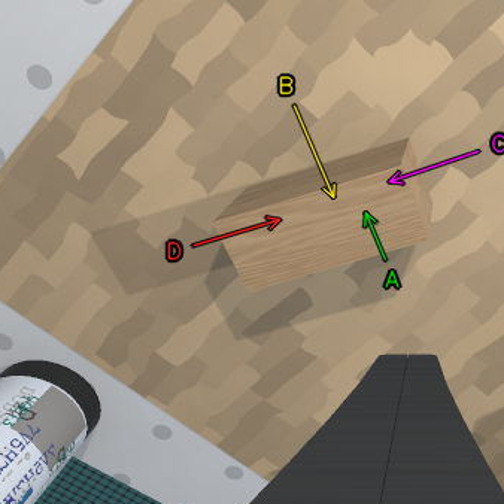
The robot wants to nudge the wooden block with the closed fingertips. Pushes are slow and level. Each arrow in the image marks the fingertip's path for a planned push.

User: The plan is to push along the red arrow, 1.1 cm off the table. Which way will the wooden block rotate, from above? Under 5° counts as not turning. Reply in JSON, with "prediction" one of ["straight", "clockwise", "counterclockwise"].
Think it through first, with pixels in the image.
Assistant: The push goes from [193, 245] to [279, 219].
In the image, it goes mostly right.
The center of mass is at [331, 212]. Projected to the push's height, it's at [336, 202].
The push's line passes through the center of mass.
Pushing right, through the center of mass, slides it with almost no turn.
Answer: {"prediction": "straight"}
